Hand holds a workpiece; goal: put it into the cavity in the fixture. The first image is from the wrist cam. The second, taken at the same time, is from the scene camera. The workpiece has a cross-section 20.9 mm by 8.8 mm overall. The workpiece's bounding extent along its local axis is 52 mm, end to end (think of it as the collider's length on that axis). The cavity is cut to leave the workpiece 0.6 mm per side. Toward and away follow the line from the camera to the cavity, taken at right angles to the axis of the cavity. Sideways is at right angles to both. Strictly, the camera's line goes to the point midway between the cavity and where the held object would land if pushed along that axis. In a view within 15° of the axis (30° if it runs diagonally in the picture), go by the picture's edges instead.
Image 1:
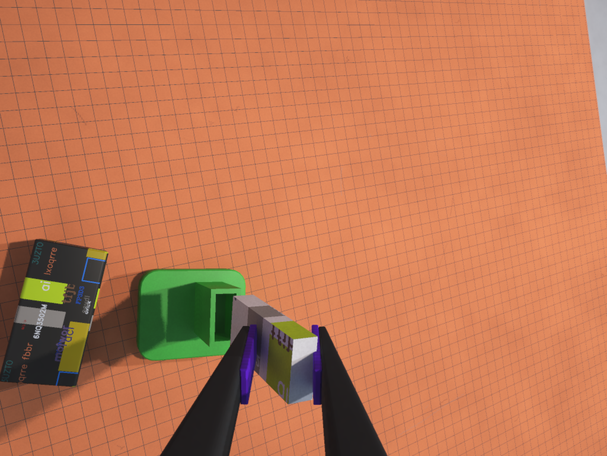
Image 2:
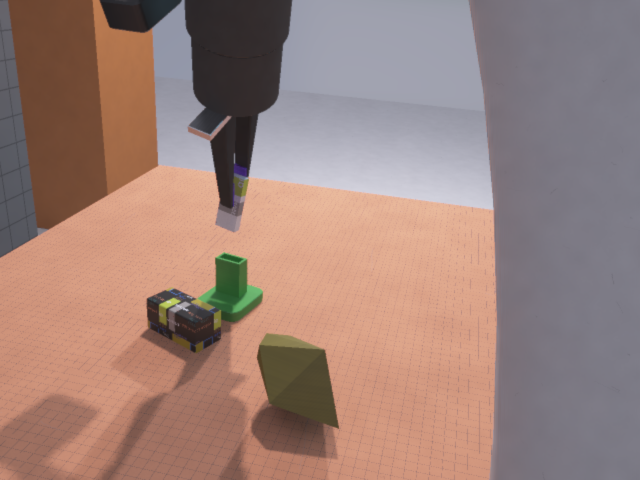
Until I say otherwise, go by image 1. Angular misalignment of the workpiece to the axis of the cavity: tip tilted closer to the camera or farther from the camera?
Closer
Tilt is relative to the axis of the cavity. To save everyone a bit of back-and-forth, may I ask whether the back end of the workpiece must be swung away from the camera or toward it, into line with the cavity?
Toward
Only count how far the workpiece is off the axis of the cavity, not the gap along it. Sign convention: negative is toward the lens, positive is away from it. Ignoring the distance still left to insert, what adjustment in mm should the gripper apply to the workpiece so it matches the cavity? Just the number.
4
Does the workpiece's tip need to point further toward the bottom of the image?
Yes
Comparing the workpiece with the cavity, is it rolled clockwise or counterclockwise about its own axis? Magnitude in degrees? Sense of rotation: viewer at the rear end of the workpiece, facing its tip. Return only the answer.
1° counterclockwise
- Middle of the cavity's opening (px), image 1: (225, 317)
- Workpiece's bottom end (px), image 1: (241, 320)
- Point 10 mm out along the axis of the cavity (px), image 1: (231, 320)
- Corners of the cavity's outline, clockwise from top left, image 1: (215, 293), (236, 293), (235, 340), (214, 341)
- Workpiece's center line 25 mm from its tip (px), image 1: (267, 341)
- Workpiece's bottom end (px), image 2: (227, 227)
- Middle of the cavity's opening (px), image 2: (231, 258)
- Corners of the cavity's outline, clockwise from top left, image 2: (218, 257), (224, 253), (244, 258), (238, 262)
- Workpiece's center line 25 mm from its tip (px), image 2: (231, 202)
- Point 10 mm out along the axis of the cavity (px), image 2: (231, 248)
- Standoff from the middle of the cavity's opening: 31 mm
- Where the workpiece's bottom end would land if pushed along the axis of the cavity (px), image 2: (226, 257)
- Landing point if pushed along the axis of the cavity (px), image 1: (221, 309)
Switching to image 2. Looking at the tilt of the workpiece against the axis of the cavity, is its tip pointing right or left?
Left
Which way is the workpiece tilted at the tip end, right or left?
Left
